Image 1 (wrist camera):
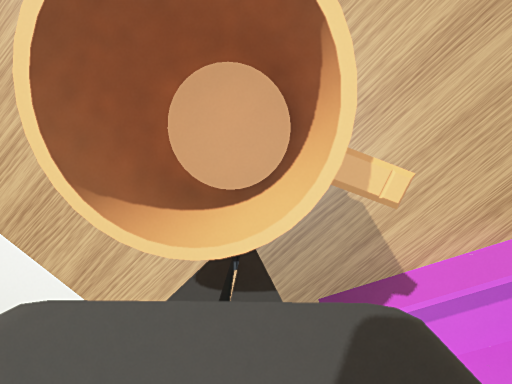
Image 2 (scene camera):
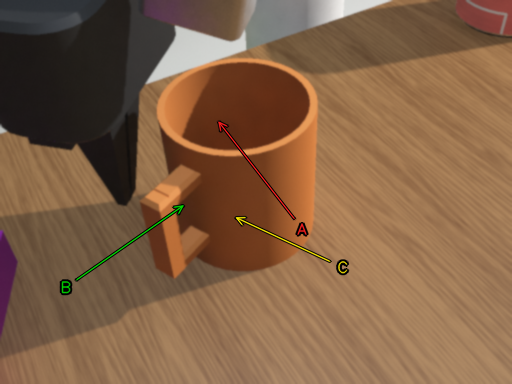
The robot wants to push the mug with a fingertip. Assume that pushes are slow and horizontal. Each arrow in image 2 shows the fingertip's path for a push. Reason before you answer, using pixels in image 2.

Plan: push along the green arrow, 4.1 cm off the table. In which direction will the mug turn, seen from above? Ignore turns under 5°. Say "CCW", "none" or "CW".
Center of mass: (235, 180)
Path: (76, 279) to (182, 205)
Looking along the push, its line passes 0.1 cm left of the center of mass.
That leaves almost no lever to turn it.
Answer: none
